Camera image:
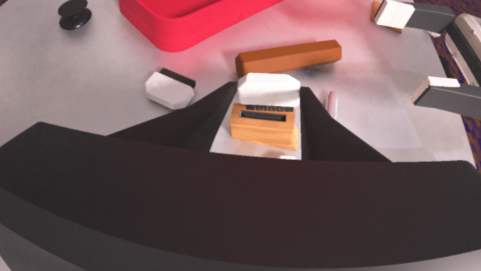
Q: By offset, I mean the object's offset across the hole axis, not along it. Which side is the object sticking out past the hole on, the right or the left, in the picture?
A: right

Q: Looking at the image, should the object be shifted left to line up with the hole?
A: Yes

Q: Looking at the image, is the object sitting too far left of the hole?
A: No

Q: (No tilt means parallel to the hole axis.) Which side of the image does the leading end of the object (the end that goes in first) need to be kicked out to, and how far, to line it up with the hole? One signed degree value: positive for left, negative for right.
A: 3°

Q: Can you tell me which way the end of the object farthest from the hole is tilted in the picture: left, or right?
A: Left

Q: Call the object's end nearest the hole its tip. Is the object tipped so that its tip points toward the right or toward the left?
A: Its tip points toward the right.

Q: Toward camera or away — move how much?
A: 2 mm toward the camera.

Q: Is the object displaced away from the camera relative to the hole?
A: Yes
